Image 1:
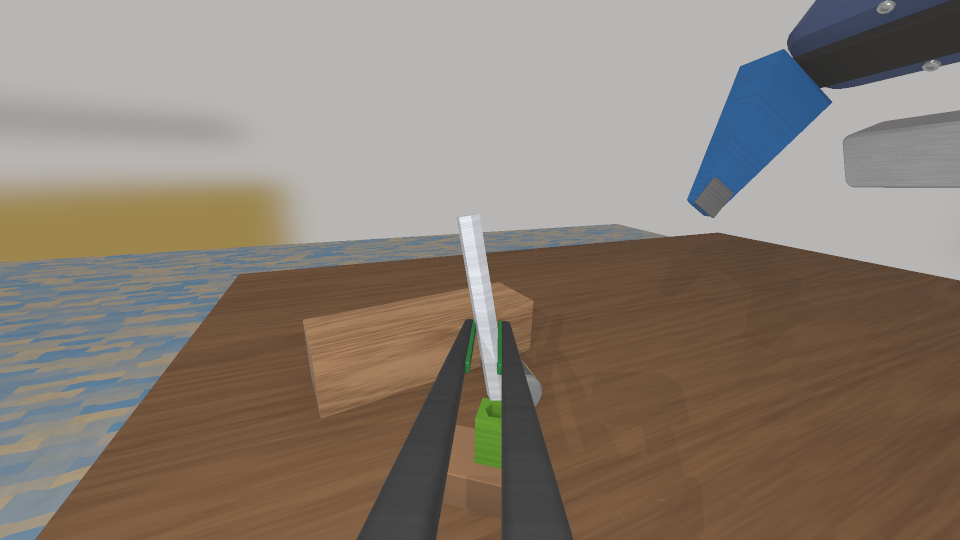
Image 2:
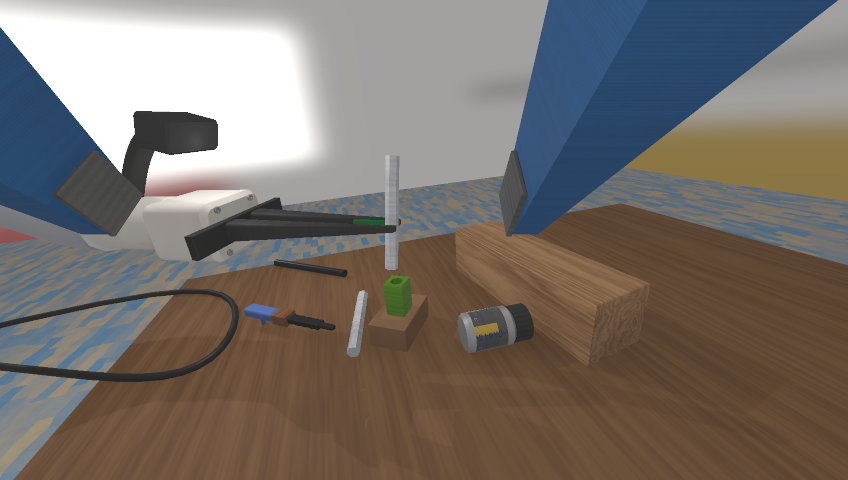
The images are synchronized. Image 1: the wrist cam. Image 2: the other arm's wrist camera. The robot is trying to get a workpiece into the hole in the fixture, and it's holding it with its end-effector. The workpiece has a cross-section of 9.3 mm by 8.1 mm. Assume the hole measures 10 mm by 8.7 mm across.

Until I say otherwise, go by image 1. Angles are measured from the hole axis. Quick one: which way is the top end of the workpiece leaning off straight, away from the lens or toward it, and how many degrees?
Away from the lens, 4°
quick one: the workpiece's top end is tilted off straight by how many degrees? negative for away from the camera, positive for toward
-4°
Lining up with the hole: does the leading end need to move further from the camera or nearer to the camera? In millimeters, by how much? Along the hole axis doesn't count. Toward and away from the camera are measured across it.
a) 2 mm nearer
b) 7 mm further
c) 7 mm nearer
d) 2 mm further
d
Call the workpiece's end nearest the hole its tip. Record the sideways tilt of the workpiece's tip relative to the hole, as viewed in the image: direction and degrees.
Right, 11°
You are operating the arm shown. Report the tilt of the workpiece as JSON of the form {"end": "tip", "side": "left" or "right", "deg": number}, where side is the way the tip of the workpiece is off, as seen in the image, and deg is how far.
{"end": "tip", "side": "right", "deg": 11}
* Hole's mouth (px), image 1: (495, 410)
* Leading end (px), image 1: (497, 394)
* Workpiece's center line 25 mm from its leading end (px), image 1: (488, 341)
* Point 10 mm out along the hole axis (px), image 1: (496, 392)
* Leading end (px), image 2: (391, 268)
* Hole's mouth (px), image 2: (396, 281)
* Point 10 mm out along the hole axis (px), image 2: (395, 268)
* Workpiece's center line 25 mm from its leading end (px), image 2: (391, 234)
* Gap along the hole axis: 11 mm
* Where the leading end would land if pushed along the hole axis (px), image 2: (393, 281)
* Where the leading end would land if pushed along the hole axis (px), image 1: (496, 414)
